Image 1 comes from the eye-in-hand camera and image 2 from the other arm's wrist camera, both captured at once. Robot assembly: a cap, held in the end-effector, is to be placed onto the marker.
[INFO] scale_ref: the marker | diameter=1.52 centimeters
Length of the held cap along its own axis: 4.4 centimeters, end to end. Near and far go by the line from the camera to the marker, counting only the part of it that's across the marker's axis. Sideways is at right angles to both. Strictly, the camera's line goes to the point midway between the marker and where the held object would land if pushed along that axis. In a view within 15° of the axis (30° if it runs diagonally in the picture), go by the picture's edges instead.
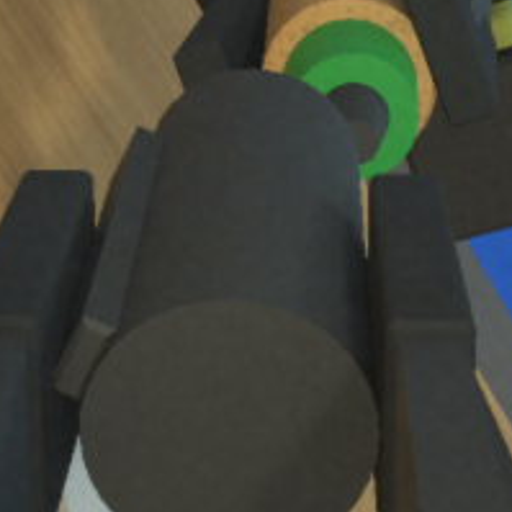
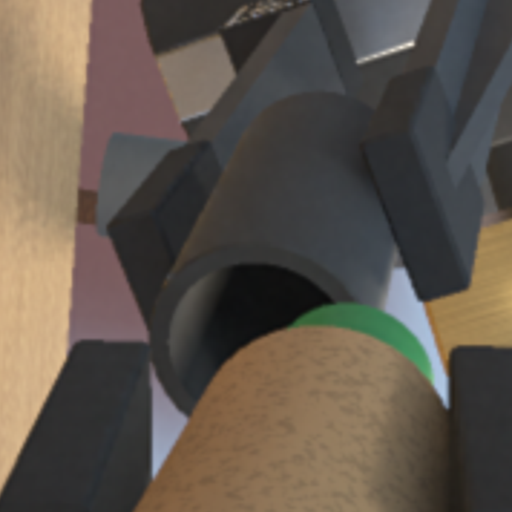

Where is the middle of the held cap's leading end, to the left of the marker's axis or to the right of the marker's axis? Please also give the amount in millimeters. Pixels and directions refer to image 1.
Left, 10.0 mm

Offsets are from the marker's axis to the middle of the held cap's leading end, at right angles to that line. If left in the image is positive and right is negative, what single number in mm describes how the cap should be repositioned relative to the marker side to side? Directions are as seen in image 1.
-10.0 mm

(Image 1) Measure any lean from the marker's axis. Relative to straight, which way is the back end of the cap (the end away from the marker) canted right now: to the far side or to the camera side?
Far side

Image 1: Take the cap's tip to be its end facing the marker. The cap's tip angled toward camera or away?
toward

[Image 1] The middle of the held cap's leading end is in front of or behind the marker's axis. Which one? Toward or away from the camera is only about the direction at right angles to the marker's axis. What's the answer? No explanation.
Behind

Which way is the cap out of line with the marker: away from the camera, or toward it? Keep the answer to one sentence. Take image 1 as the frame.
It is out of line away from the camera.
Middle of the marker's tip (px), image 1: (356, 143)
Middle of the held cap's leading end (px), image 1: (253, 167)
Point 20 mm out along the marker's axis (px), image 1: (364, 215)
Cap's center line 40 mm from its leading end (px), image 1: (232, 403)
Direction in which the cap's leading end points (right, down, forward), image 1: [0.00, -0.25, 0.97]
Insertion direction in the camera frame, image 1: [0.00, -0.15, 0.99]
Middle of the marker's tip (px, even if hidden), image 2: (366, 345)
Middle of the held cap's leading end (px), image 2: (259, 348)
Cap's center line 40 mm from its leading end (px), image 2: (317, 188)
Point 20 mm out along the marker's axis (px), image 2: (394, 271)
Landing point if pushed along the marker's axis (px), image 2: (253, 359)
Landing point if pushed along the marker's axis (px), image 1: (254, 158)

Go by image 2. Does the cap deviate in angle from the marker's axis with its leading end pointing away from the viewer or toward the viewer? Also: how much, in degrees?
Away, 4°

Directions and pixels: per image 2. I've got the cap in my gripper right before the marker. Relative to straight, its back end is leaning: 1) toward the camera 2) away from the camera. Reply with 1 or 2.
1
